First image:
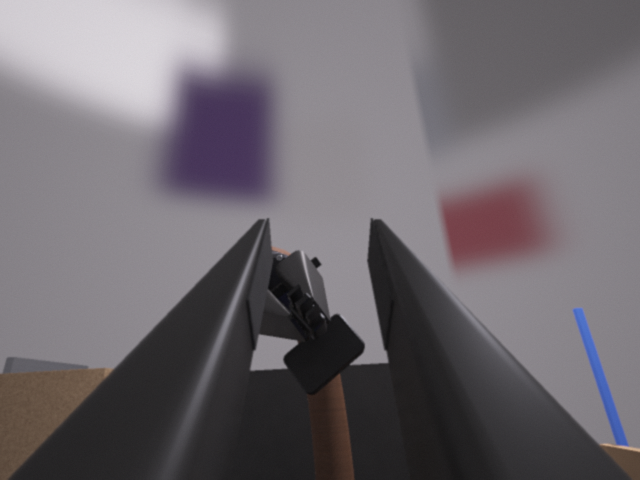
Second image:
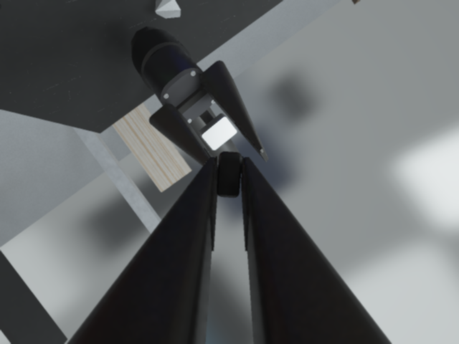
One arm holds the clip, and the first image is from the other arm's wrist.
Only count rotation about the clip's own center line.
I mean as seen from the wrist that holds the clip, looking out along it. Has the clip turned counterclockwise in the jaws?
No
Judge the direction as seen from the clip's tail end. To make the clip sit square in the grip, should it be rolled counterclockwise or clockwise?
Counterclockwise
